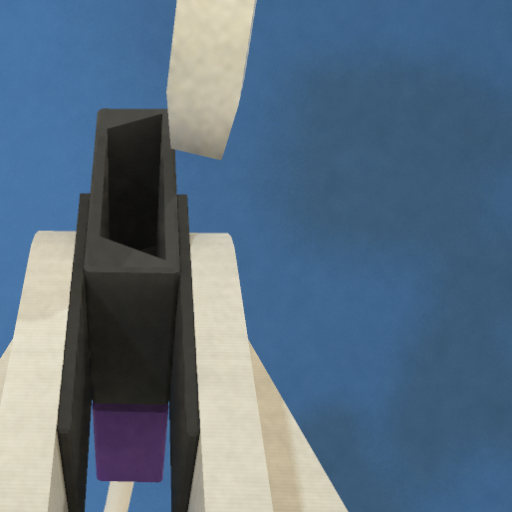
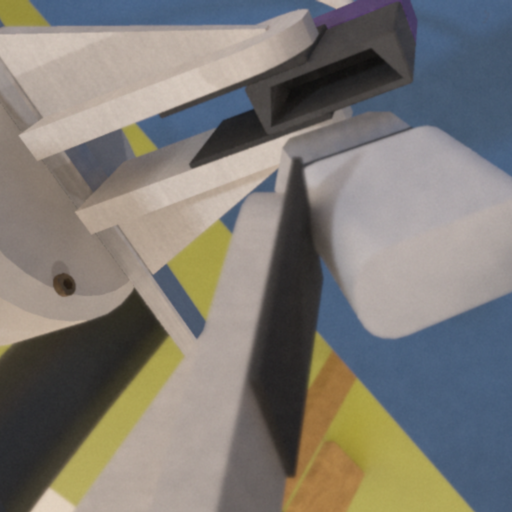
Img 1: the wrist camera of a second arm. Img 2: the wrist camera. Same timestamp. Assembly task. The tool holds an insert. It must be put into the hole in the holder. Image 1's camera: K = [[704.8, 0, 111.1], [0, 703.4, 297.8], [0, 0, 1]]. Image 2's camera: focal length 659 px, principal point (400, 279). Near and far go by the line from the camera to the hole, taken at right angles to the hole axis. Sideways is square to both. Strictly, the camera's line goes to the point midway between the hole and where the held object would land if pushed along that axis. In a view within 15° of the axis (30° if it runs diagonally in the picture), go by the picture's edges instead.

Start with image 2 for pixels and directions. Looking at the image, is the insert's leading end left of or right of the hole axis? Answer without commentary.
right

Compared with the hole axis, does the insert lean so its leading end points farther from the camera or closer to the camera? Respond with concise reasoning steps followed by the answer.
Leading end at (332, 138)
50 mm back along its center line: (454, 261)
If it were straight, that would be at (278, 302)
The difference has a component of 77.3 px closer to the camera
At about 7.1 px/mm, that's 77.3 / 7.1 = 10.9 mm
Its rear end leans asin(10.9 / 50) = 13° that way, so its leading end points farther from the camera
=> farther

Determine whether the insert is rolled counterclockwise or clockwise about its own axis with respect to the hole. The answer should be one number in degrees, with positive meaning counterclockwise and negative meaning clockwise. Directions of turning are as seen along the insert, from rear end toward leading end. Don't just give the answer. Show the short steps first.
Across its leading end, its midline runs from (280, 155) to (382, 121)
Matched to the hole, that would run from (284, 164) to (379, 112)
So it's rolled about 10° clockwise
=> -10

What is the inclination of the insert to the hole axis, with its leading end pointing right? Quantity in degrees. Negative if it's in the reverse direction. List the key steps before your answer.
Leading end at (332, 138)
50 mm back along its center line: (454, 261)
If it were straight, that would be at (278, 302)
The difference has a component of 148.5 px right
At about 8.45 px/mm, that's 148.5 / 8.45 = 17.6 mm
Its rear end leans asin(17.6 / 50) = 21° that way, so its leading end points left
=> -21

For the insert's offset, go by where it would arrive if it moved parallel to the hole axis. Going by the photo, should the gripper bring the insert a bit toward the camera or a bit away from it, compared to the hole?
A bit toward the camera, 6.3 mm.

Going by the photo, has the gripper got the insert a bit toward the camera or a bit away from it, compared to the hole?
A bit away from the camera, 6.3 mm.
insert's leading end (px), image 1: (202, 138)
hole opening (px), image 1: (133, 178)
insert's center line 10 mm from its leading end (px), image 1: (216, 39)
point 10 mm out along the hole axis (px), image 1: (134, 102)
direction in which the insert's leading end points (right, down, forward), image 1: [-0.09, 0.91, 0.40]
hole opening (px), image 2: (327, 85)
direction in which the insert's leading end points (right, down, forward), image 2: [-0.37, -0.46, 0.80]
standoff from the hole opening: 6.6 mm
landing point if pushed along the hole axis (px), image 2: (336, 124)
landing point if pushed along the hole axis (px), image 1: (197, 187)
